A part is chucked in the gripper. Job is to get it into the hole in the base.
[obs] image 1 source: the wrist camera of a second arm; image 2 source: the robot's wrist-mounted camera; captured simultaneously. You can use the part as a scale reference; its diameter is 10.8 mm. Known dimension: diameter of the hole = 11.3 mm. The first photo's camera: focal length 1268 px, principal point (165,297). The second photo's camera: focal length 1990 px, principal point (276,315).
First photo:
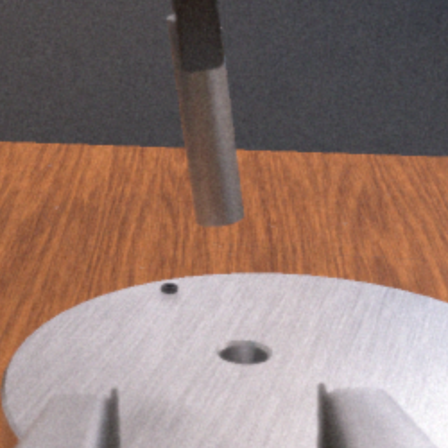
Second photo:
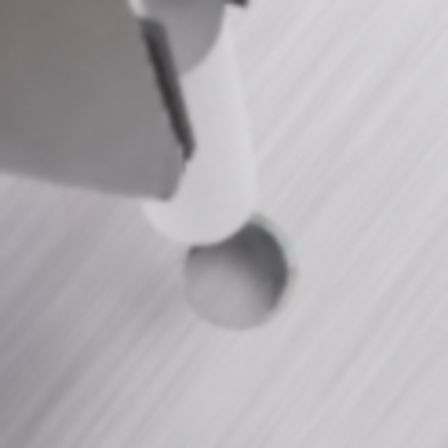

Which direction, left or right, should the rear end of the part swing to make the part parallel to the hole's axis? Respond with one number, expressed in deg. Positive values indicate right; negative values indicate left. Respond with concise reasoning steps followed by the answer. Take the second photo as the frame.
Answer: Bottom at (198,186)
30 mm back along its center line: (167,79)
If it were straight, that would be at (227,103)
The difference has a component of 60.4 px left
At about 13.15 px/mm, that's 60.4 / 13.15 = 4.6 mm
Its rear end leans asin(4.6 / 30) = 9° that way, so its bottom points right
Answer: 9
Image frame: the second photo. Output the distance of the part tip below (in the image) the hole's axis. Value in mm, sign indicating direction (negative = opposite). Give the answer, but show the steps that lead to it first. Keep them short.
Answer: Bottom at (198,186), hole at (237,269)
Gap along the axis ≈ 32.4 mm
Pushed straight in, it lands at (175,250)
Its miss has a component of 17.9 px toward the top of the picture
Scale that way ≈ 9.3 px/mm
Offset = 17.9 / 9.3 = 1.9 mm
Answer: -1.9
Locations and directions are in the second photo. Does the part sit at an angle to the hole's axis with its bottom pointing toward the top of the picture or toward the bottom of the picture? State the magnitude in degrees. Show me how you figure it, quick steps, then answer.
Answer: Bottom at (198,186)
30 mm back along its center line: (167,79)
If it were straight, that would be at (227,103)
The difference has a component of 23.6 px toward the top of the picture
At about 12.92 px/mm, that's 23.6 / 12.92 = 1.8 mm
Its rear end leans asin(1.8 / 30) = 3° that way, so its bottom points toward the bottom of the picture
Answer: 3 degrees down
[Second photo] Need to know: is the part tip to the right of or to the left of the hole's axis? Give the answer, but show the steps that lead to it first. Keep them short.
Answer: Bottom at (198,186), hole at (237,269)
Gap along the axis ≈ 32.4 mm
Pushed straight in, it lands at (175,250)
Its miss has a component of 61.7 px left
Scale that way ≈ 9.34 px/mm
Offset = 61.7 / 9.34 = 6.6 mm
Answer: left
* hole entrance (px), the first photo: (244,352)
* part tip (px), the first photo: (219,218)
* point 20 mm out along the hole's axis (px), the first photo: (248,270)
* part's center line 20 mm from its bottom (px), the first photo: (208,129)
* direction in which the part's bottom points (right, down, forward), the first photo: [0.14, 0.91, 0.38]
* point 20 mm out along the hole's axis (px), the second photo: (256,234)
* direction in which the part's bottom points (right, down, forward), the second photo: [0.04, 0.21, 0.98]
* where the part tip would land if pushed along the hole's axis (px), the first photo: (214,352)
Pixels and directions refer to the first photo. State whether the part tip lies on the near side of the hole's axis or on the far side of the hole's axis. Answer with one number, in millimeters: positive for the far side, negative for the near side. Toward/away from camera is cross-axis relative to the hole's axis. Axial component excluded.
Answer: -1.0
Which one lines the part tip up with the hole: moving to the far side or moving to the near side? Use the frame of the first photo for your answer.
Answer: far side
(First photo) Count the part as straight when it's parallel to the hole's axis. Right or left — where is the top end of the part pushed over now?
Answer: It is pushed over to the left.
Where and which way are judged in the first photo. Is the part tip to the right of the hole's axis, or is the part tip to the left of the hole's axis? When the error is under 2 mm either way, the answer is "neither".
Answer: left
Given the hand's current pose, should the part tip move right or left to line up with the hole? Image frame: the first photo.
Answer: right
